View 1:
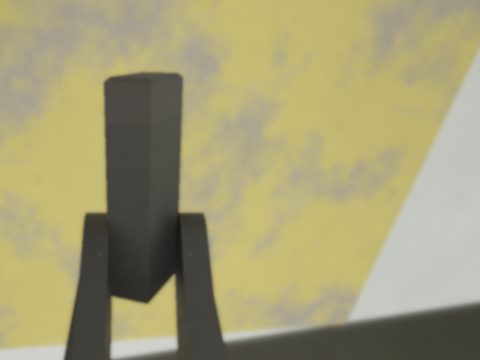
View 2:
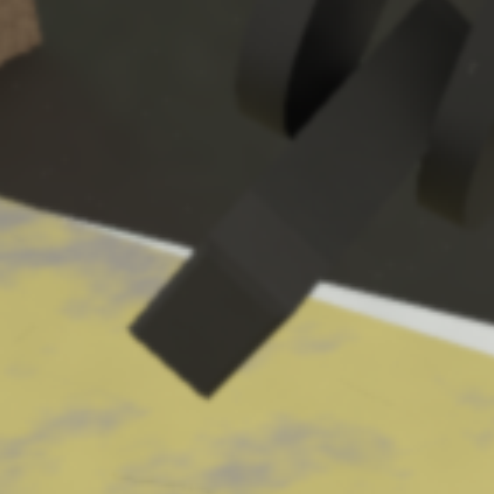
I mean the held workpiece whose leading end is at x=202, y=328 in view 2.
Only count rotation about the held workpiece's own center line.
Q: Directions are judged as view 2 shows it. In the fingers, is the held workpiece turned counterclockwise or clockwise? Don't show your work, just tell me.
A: Clockwise
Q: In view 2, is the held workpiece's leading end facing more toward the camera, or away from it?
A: Toward
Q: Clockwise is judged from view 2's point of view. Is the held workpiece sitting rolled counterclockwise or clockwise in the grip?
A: Clockwise
